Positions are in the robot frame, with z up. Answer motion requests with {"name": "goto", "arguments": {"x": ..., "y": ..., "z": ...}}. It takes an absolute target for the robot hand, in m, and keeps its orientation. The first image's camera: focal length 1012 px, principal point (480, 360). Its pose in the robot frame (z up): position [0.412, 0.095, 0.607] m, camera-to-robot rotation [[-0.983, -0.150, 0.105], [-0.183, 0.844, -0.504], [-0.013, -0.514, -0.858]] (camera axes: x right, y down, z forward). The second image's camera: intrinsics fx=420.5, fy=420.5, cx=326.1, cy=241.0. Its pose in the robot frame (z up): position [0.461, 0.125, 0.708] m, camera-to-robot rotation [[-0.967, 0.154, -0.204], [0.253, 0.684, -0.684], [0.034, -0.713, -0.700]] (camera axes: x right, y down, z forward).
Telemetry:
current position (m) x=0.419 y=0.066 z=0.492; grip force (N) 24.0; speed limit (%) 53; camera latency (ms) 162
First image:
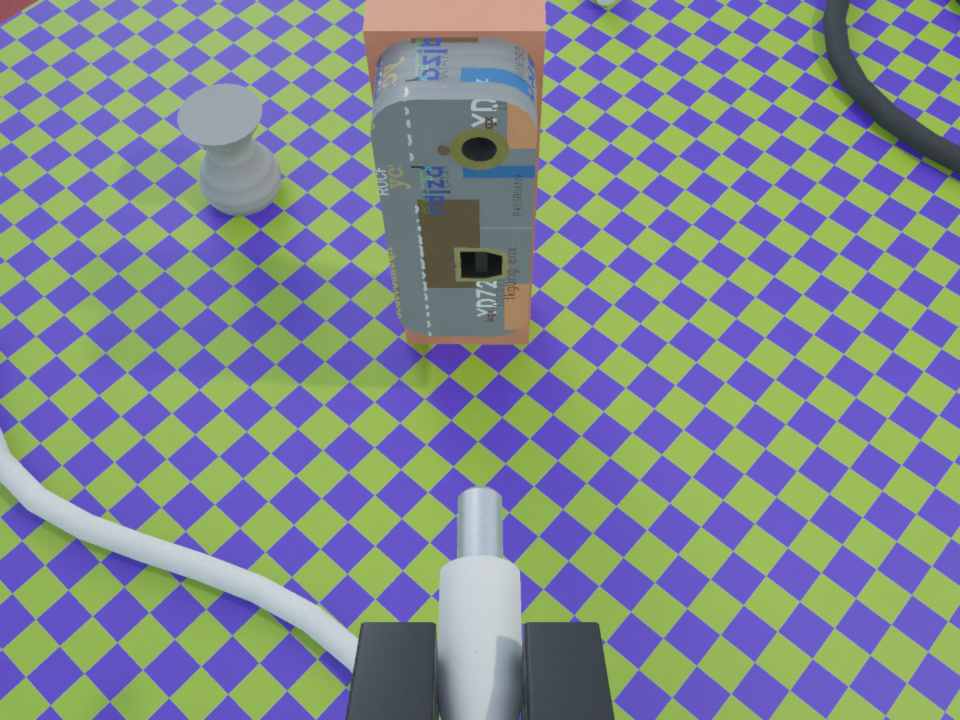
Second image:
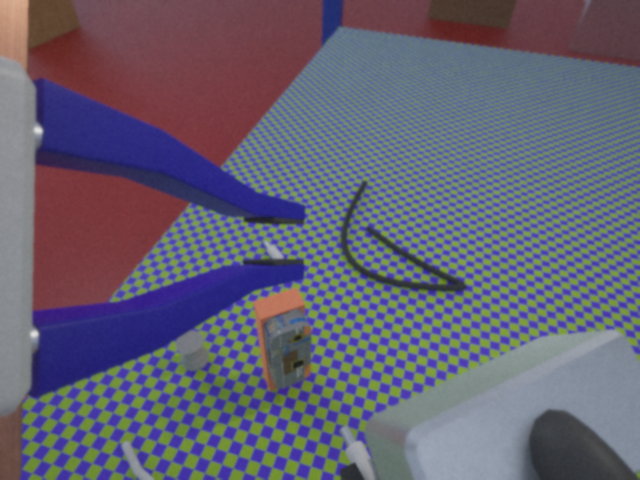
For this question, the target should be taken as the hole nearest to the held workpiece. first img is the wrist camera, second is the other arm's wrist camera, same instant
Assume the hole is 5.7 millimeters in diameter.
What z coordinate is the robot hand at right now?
0.492

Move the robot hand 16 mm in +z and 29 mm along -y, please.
{"name": "goto", "arguments": {"x": 0.419, "y": 0.037, "z": 0.508}}

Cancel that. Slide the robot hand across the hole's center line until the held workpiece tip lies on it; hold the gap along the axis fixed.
{"name": "goto", "arguments": {"x": 0.420, "y": 0.066, "z": 0.488}}
